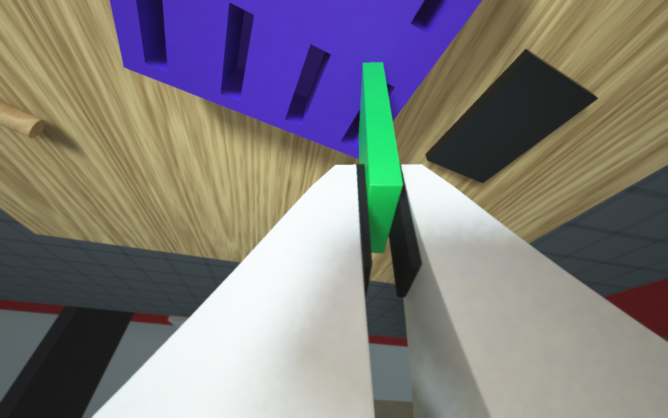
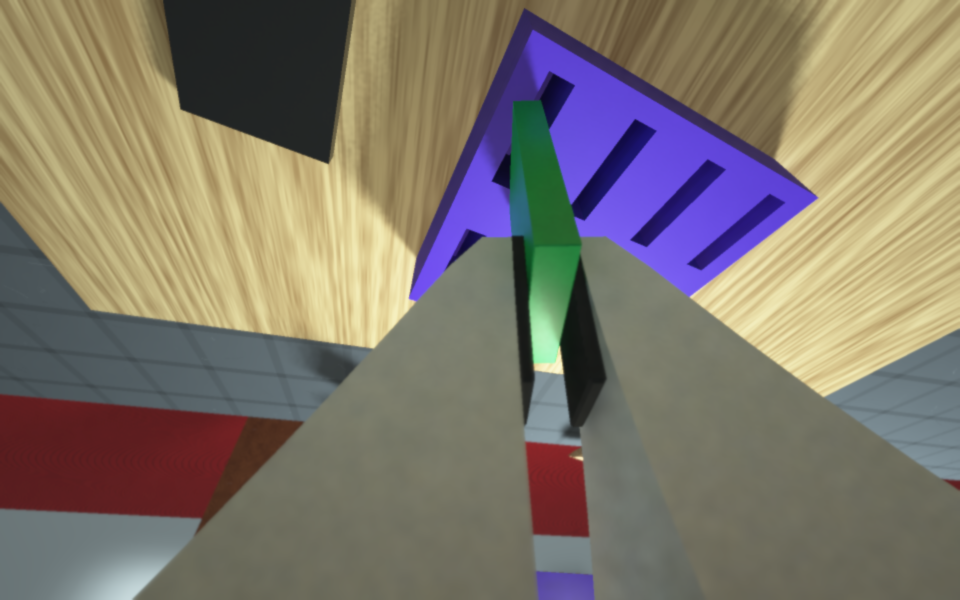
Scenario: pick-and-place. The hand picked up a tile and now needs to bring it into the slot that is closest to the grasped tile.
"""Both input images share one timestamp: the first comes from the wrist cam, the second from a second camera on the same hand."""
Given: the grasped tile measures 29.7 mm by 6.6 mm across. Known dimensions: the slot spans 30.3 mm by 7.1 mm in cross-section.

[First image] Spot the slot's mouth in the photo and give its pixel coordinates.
(364, 117)

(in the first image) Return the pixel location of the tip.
(369, 104)

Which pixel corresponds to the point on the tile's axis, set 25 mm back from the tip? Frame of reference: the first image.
(372, 147)

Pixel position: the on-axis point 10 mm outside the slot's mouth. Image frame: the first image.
(365, 132)

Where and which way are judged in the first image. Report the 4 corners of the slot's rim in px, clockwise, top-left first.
(377, 78), (395, 87), (354, 147), (340, 141)

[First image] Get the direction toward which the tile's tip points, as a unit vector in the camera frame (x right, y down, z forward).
[0.04, -0.80, 0.60]

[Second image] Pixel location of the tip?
(523, 159)

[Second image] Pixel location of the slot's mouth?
(529, 138)

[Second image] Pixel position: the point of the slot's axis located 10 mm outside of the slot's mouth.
(532, 156)

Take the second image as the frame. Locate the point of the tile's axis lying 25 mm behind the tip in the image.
(531, 213)

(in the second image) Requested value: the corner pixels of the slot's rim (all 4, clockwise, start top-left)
(549, 70), (575, 85), (513, 190), (491, 181)

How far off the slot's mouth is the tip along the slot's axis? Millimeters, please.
0.2 mm

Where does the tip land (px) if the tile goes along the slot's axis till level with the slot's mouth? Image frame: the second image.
(523, 159)

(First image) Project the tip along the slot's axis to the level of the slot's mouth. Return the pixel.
(369, 103)

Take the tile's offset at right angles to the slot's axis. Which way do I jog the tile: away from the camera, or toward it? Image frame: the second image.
toward

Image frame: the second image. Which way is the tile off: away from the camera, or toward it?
away

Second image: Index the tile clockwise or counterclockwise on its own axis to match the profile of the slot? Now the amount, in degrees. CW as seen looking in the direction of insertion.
26.2 degrees clockwise

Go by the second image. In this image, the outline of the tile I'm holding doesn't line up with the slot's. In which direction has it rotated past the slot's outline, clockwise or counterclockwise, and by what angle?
Counterclockwise, 26.2°.

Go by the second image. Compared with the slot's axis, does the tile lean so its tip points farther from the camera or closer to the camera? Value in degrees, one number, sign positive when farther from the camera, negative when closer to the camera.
0.3

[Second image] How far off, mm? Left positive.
2.5 mm

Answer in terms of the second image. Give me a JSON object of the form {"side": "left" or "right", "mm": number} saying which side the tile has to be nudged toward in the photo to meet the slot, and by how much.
{"side": "right", "mm": 2.5}
